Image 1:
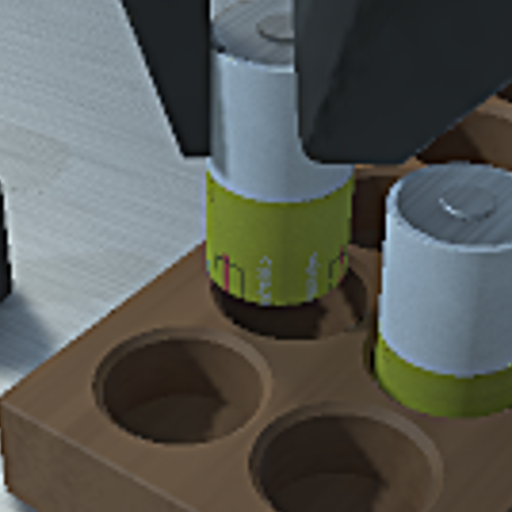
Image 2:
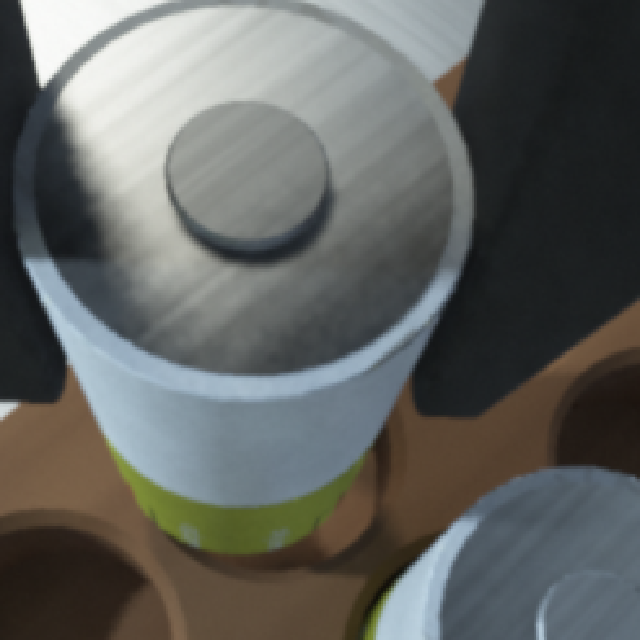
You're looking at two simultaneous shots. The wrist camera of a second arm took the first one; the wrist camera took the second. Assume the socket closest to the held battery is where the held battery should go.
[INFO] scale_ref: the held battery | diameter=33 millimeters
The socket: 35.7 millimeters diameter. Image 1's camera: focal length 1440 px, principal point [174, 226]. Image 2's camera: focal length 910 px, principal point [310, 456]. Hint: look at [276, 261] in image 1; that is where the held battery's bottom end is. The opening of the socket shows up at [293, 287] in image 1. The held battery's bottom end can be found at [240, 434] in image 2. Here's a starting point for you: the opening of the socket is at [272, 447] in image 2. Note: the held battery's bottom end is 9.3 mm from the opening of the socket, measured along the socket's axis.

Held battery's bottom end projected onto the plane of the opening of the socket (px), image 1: [275, 292]
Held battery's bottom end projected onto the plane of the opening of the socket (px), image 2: [240, 454]
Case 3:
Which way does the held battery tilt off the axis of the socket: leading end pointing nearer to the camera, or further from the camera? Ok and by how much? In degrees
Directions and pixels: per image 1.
Further, 1°
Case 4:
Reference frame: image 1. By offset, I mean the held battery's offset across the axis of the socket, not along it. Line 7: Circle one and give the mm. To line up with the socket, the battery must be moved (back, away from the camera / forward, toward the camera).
Back, away from the camera, 2.1 mm
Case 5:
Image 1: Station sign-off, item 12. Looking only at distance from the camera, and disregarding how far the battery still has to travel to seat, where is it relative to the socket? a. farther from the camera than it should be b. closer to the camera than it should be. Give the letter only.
b
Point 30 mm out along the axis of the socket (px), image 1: [296, 182]
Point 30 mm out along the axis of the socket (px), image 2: [280, 367]
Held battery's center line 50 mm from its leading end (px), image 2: [245, 254]
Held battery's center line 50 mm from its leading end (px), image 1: [283, 76]
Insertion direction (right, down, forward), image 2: [-0.07, 0.30, 0.95]
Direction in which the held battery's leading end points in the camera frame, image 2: [-0.08, 0.27, 0.96]
